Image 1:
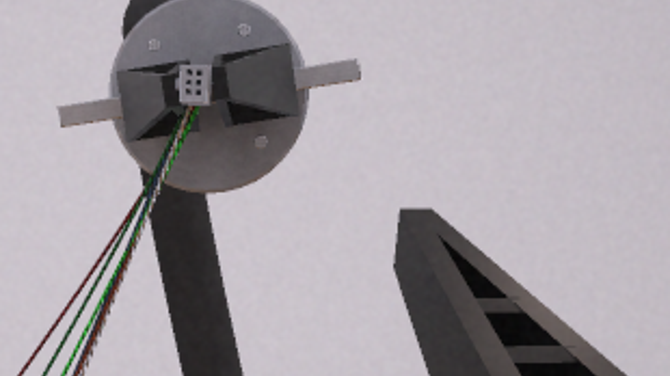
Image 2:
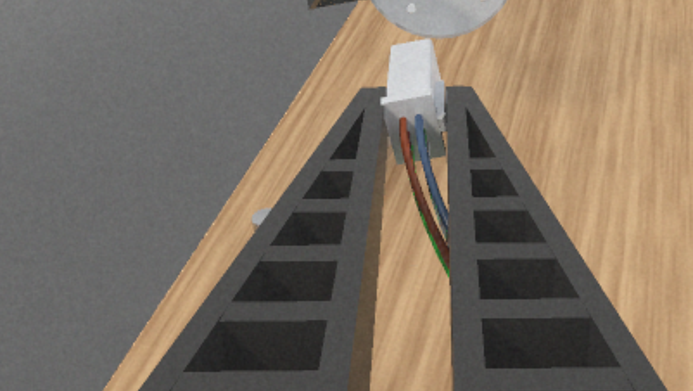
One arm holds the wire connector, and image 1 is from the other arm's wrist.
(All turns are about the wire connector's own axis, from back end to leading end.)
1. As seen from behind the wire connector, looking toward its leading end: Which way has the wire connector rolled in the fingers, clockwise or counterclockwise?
counterclockwise
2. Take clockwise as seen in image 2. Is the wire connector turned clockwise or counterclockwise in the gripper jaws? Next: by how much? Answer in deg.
11.1 degrees counterclockwise
